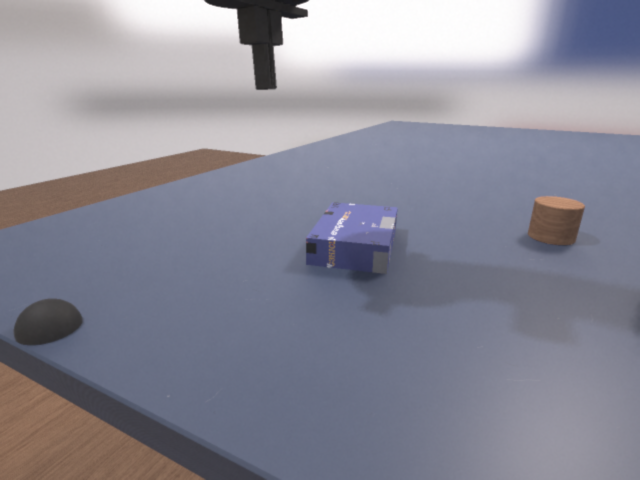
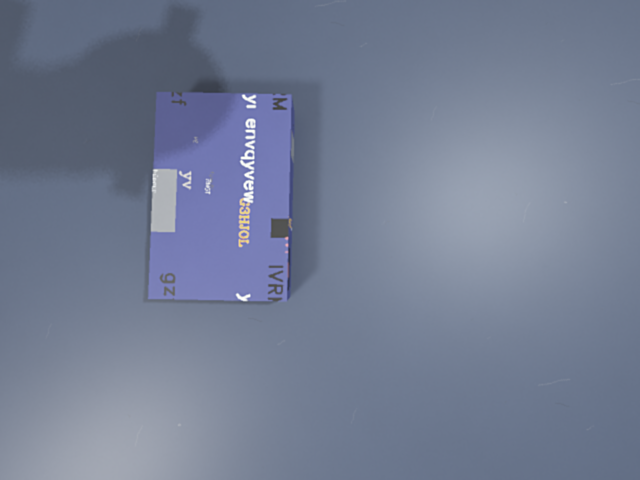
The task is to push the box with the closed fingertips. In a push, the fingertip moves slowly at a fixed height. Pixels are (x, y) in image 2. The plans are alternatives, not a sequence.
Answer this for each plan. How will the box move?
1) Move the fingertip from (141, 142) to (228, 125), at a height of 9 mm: It slides, and turns clockwise by about 30° (seen from above).
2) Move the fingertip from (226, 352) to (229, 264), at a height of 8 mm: It slides along with almost no turn.
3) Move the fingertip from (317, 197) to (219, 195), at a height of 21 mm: It slides along with almost no turn.
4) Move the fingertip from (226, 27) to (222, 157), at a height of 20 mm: It slides along with almost no turn.
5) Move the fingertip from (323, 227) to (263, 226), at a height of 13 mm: It slides, and turns clockwise by about 10° (seen from above).
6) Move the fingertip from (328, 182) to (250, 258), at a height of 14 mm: It slides, and turns clockwise by about 25° (seen from above).
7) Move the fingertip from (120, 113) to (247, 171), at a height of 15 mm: It slides, and turns clockwise by about 35° (seen from above).
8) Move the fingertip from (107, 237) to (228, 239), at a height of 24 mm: It slides, and turns counterclockwise by about 30° (seen from above).
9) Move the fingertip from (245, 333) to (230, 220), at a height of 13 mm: It slides along with almost no turn.
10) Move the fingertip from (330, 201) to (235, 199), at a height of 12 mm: It slides along with almost no turn.
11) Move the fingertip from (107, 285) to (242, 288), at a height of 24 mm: It slides, and turns counterclockwise by about 35° (seen from above).
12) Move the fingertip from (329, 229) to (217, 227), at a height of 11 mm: It slides, and turns clockwise by about 30° (seen from above).
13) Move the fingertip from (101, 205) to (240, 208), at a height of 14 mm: It slides, and turns counterclockwise by about 5° (seen from above).
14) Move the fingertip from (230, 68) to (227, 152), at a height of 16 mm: It slides along with almost no turn.
